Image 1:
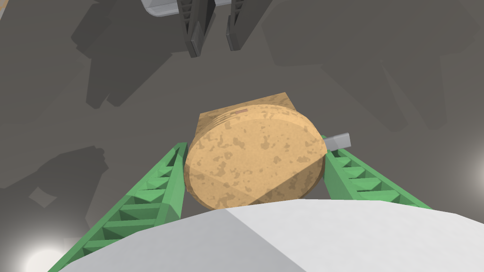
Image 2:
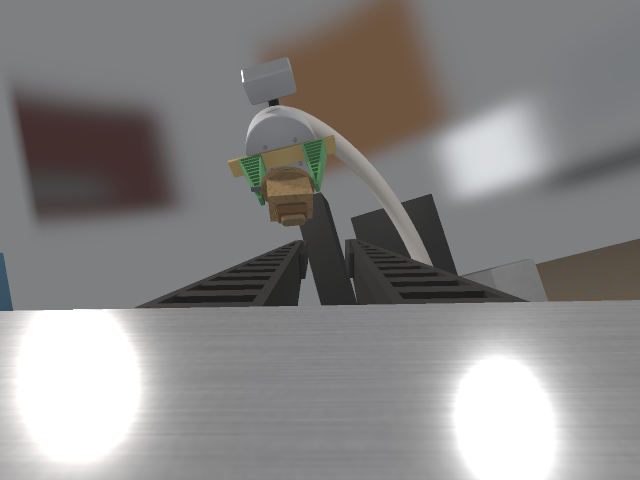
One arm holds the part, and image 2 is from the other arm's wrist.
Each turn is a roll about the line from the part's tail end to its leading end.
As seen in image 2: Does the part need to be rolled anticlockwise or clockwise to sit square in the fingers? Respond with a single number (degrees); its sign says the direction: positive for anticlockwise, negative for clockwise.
12
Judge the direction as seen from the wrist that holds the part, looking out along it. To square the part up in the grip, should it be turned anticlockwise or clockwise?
clockwise
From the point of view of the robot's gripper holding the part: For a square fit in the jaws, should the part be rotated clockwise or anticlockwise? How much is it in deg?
clockwise, 12°
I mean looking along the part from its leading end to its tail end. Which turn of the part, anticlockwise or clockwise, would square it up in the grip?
anticlockwise
